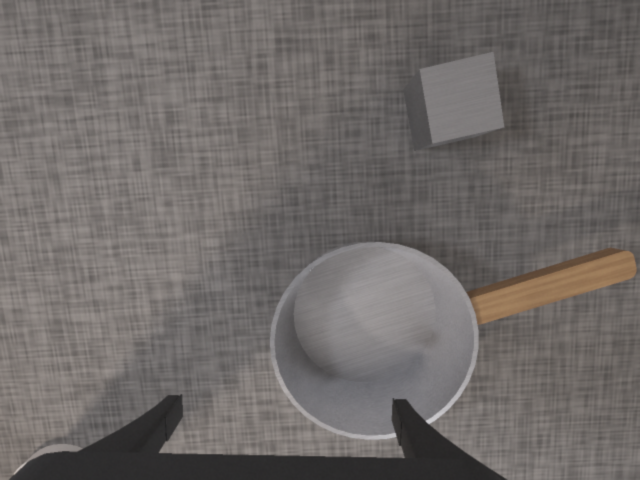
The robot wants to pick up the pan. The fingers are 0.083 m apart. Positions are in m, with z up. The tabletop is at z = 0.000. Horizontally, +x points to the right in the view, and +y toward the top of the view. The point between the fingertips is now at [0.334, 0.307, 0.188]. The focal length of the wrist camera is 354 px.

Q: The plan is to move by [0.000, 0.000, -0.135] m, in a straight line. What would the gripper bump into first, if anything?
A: Nothing
